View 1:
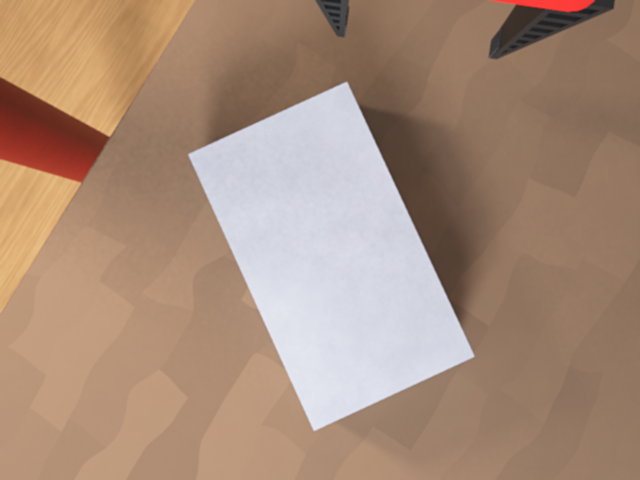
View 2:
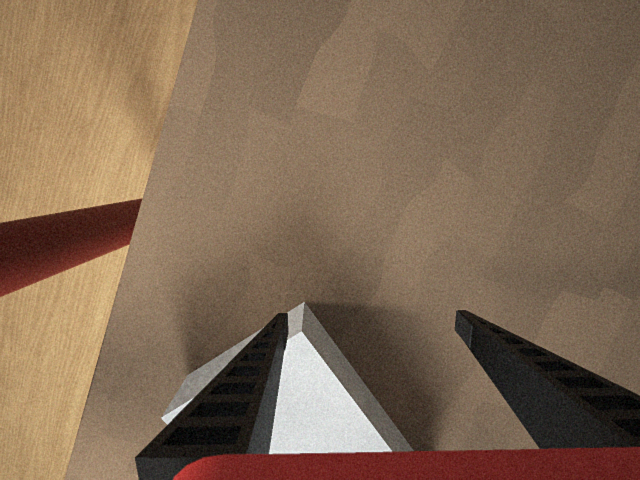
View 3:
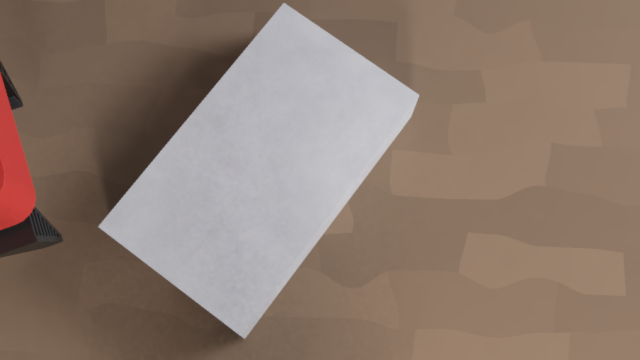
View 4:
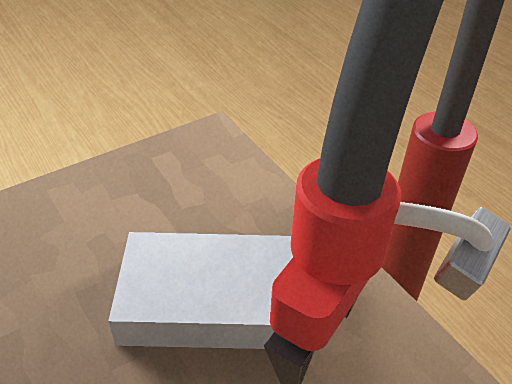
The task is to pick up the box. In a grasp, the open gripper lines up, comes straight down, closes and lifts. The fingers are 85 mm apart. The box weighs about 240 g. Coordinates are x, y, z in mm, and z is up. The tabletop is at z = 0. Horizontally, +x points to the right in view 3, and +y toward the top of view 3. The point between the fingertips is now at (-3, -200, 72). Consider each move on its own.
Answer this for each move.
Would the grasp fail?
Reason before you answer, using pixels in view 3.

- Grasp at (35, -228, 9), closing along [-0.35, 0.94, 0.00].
Open fingertips: (101, 179) and (137, 296)
Their height above the table: 9 mm
Way in: clear.
The fingers overlap it by 34 mm from their tips.
They meet a corner or a slope.
That's too steep for friction to hold.
Answer: Yes

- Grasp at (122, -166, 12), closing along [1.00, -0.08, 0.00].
Open fingertips: (188, 143) and (311, 153)
Their height above the table: 12 mm
Way in: a finger hits the box at (312, 131).
Answer: Yes
